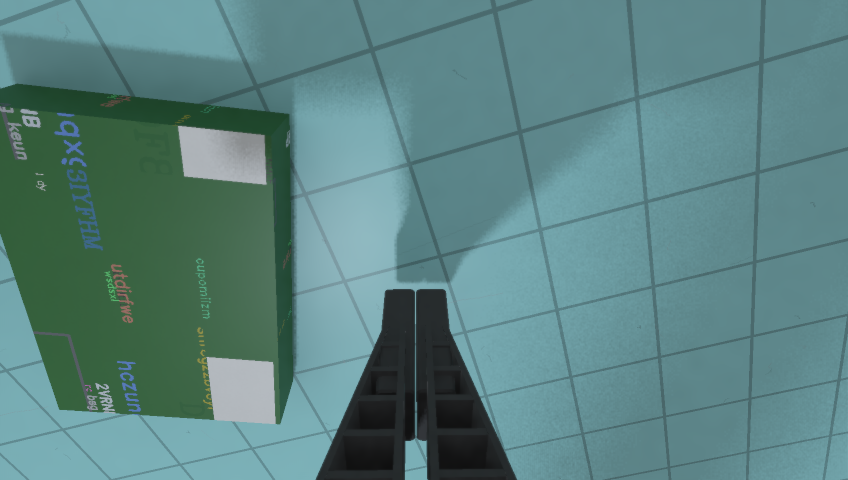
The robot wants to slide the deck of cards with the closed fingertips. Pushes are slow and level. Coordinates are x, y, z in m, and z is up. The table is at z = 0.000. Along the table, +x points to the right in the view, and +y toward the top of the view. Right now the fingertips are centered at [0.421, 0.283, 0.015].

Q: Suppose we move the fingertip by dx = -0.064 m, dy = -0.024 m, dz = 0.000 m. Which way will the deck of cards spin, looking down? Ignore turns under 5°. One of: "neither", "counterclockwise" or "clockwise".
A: clockwise
